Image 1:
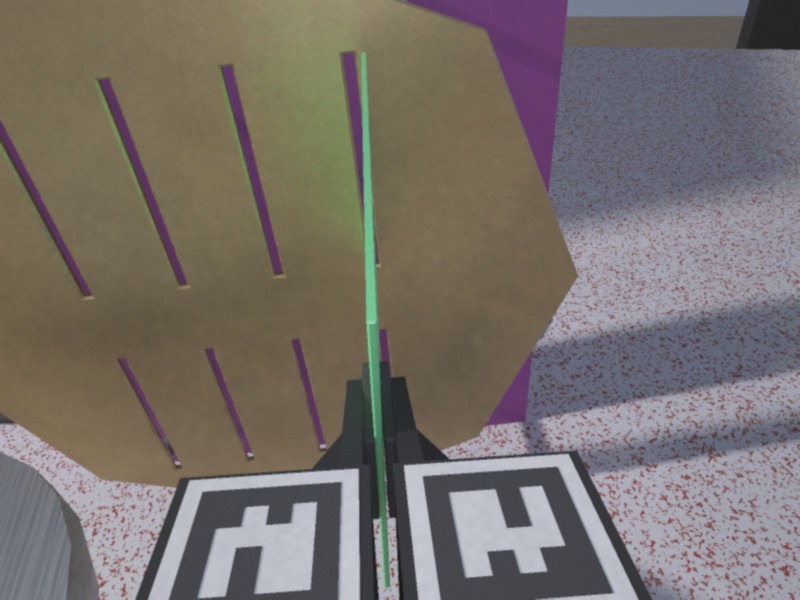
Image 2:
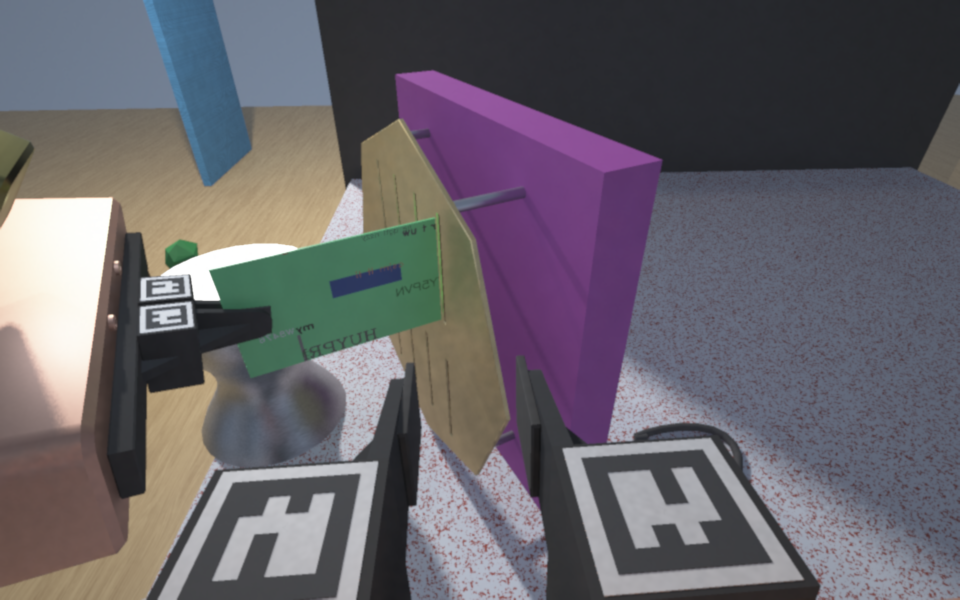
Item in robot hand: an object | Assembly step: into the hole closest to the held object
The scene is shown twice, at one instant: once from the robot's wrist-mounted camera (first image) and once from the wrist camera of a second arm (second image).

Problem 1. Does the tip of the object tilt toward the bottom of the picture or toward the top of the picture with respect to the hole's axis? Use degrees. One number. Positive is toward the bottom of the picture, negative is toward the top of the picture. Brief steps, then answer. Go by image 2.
Tip at (438, 272)
50 mm back along its center line: (325, 302)
If it were straight, that would be at (325, 302)
The difference has a component of 0.1 px toward the bottom of the picture
At about 2.47 px/mm, that's 0.1 / 2.47 = 0.0 mm
Its rear end leans asin(0.0 / 50) = 0° that way
Final answer: 0

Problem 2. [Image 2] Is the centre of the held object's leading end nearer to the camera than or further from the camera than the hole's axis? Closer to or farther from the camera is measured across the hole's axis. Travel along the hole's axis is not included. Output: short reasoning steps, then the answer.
Image 2: tip at (438, 272), hole at (441, 272)
Image 1: tip at (369, 169), hole at (362, 173)
Let g be the gap along the axis, d the offset away from image 2's camera, and s the offset downward in image 2
s ≈ -0.4 mm
In image 2 it looks 1.2 mm out along the axis: 0.94 g + 0.33 d = 1.2
In image 1 it looks 1.6 mm across the axis (right is positive): -0.82 d + 0.57 s = 1.6
Solving: g = 2.1 mm, d = -2.2 mm
Final answer: nearer

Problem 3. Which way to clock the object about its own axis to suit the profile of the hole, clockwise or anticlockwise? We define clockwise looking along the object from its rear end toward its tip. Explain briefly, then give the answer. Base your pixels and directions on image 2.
Across its tip, its midline runs from (435, 220) to (441, 316)
Matched to the hole, that would run from (434, 219) to (442, 318)
So it's rolled about 3° clockwise
Final answer: anticlockwise

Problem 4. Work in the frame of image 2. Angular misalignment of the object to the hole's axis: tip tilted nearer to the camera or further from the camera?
nearer
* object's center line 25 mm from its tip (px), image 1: (371, 224)
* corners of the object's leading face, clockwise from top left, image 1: (361, 59), (365, 58), (375, 256), (372, 257)
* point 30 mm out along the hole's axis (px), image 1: (367, 236)
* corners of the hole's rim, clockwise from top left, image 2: (436, 214), (439, 216), (445, 323), (443, 320)
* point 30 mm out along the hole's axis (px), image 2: (377, 289)
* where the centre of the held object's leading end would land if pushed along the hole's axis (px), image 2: (442, 270)
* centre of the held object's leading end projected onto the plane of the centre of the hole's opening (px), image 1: (369, 166)

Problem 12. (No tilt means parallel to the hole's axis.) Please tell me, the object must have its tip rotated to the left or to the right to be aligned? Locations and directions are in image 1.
To the left.

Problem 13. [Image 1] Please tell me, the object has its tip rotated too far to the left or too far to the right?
Too far to the right.
